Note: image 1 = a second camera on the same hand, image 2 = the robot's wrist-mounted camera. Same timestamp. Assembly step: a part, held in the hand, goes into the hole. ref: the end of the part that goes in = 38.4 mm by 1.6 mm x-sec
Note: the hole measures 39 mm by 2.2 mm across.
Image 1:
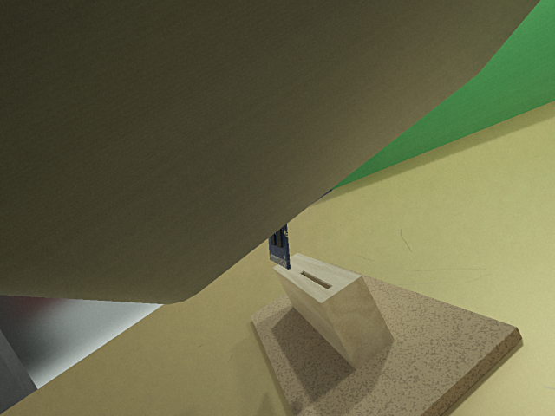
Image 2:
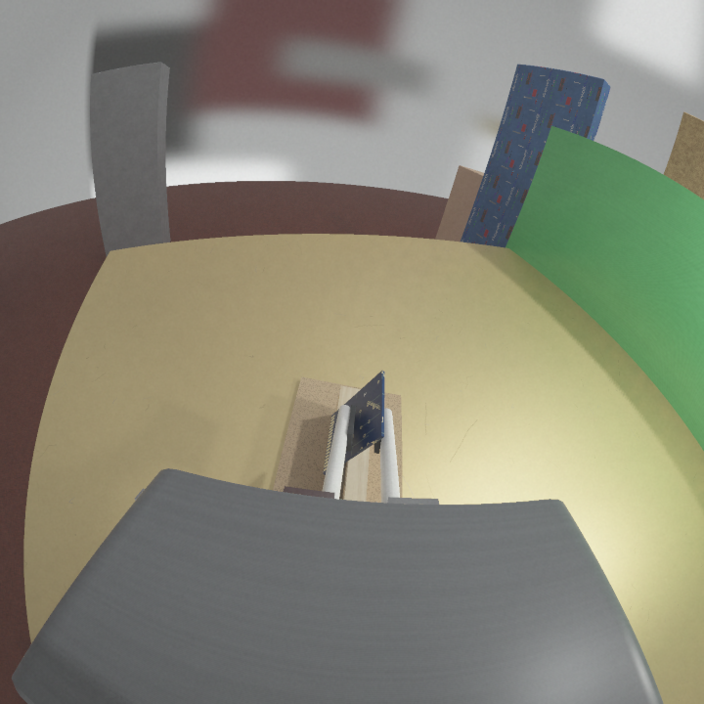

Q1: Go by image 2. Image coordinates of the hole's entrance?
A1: [344, 467]
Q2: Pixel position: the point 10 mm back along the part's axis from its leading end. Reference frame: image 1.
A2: [277, 245]
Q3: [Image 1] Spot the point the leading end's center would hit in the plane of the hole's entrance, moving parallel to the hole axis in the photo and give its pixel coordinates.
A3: [291, 288]
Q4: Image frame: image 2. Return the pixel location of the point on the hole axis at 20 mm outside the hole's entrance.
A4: [351, 451]
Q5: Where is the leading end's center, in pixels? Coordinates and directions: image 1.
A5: [278, 263]
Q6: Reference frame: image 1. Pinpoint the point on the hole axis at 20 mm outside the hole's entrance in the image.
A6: [296, 246]
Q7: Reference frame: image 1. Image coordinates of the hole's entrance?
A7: [313, 278]
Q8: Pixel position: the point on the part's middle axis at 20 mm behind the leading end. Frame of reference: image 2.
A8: [349, 427]
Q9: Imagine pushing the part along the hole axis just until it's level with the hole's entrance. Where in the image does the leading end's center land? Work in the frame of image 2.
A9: [325, 456]
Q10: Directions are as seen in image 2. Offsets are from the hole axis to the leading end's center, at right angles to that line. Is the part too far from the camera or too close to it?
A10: Too far from the camera, by 3.3 mm.
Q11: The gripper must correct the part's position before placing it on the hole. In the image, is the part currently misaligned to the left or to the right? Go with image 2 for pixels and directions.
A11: To the left
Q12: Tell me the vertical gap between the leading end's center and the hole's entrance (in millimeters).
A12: 15.4
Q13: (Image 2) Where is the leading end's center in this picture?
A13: [328, 443]
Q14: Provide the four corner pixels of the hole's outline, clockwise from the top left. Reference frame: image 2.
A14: [346, 439], [349, 440], [343, 499], [339, 498]
